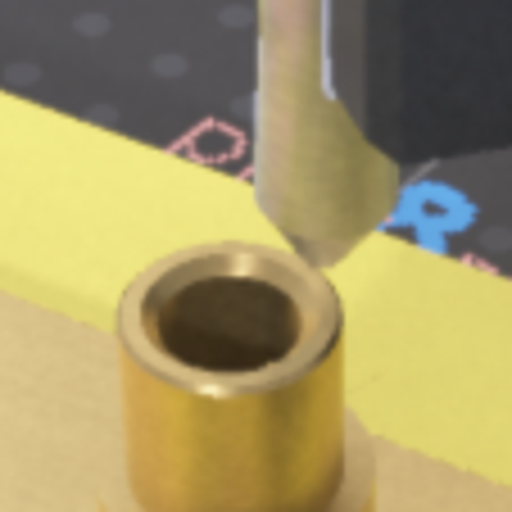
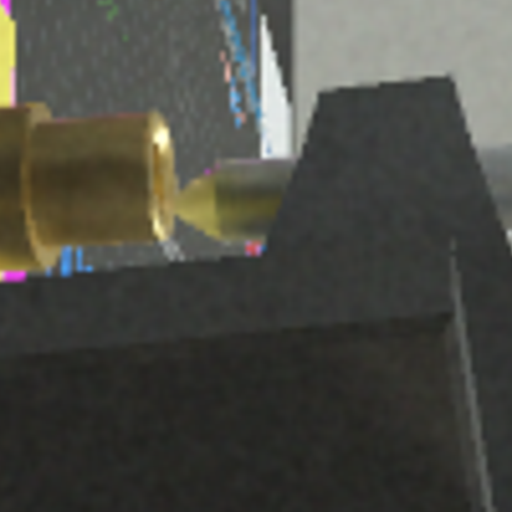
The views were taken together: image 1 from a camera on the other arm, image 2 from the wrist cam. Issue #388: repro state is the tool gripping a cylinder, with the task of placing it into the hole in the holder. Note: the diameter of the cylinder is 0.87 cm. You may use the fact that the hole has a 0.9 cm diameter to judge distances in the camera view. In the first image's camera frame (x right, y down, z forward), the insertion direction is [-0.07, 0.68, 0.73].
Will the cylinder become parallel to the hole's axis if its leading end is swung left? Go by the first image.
No

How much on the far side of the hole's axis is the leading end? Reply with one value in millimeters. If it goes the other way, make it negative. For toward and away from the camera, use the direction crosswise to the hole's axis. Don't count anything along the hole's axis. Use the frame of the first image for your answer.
+2.3

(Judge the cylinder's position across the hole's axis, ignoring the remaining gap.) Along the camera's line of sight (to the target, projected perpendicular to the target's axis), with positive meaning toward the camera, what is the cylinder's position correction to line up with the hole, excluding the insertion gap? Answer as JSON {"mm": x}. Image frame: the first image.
{"mm": 2.3}

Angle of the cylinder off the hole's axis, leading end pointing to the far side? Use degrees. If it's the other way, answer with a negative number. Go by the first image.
-1

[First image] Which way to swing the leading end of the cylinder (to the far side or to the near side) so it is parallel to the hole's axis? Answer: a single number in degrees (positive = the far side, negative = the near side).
+1

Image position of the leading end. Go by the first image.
(320, 258)

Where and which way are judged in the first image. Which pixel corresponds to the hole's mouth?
(229, 312)

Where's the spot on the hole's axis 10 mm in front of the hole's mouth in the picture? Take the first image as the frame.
(225, 188)

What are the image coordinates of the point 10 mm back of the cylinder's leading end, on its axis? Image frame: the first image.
(328, 132)

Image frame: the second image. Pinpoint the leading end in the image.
(176, 204)

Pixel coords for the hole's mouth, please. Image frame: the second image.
(163, 175)

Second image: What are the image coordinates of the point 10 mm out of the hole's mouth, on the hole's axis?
(253, 167)

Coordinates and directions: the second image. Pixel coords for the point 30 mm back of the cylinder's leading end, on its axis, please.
(459, 190)

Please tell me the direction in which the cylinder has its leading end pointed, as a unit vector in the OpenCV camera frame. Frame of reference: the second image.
[-0.98, 0.09, 0.19]

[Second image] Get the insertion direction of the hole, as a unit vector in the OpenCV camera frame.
[-0.99, 0.10, 0.13]

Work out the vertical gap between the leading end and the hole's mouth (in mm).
2.3 mm

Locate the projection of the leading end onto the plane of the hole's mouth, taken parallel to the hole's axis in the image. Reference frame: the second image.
(155, 206)

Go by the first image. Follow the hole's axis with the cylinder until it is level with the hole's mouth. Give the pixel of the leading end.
(321, 285)
